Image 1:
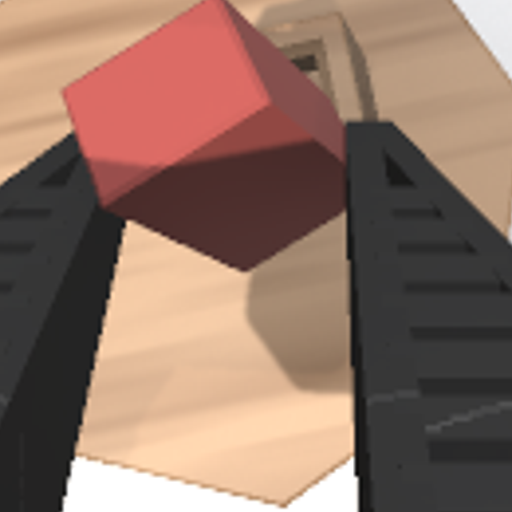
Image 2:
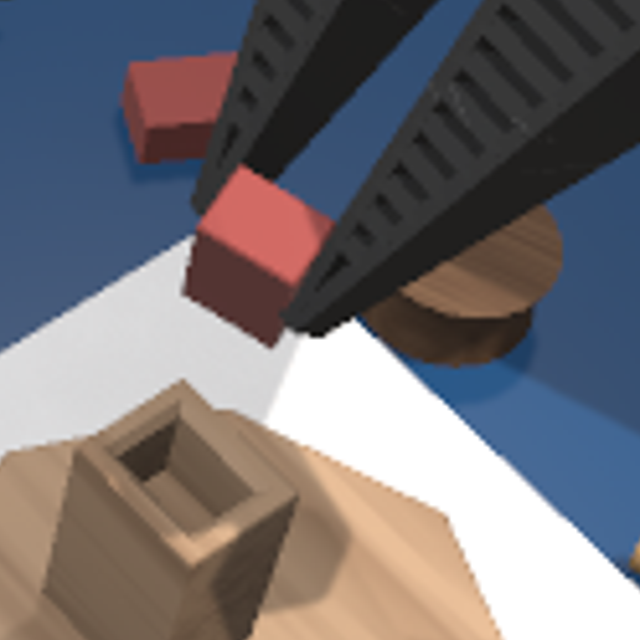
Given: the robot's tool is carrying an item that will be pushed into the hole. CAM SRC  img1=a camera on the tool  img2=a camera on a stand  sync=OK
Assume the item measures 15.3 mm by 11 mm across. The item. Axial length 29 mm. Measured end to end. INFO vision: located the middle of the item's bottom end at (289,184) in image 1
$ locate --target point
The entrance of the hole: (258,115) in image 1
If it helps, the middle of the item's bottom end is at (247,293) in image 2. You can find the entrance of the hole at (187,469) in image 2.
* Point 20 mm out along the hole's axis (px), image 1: (229,99)
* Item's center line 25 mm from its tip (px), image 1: (181,109)
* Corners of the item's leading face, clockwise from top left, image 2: (223,239), (309,291), (271,347), (185,294)
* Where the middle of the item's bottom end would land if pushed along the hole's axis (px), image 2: (214,406)
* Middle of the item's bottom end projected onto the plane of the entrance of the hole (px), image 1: (322,190)
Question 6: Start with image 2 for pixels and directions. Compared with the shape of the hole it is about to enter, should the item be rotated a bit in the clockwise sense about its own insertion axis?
Yes
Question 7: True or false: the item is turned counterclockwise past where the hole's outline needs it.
True
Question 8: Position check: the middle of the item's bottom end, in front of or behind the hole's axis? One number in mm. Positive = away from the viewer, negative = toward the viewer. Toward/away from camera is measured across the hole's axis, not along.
+12.4
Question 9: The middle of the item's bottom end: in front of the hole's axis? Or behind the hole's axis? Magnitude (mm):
Behind, 12.4 mm
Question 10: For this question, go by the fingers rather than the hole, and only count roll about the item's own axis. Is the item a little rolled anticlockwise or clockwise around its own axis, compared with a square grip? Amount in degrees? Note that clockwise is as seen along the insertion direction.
Anticlockwise, 26°
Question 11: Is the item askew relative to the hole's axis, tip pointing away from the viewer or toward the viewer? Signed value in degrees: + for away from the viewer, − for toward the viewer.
+18
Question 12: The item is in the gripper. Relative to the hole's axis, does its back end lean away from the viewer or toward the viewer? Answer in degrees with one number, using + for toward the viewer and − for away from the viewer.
+18
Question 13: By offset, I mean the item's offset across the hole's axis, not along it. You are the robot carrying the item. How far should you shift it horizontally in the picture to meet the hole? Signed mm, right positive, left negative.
-1.2 mm
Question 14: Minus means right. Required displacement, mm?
1.2 mm
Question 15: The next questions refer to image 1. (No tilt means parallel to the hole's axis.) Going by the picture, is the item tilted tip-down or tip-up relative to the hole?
tip-down
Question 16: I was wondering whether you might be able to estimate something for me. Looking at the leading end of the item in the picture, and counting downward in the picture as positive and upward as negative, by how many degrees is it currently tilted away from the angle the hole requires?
+12°
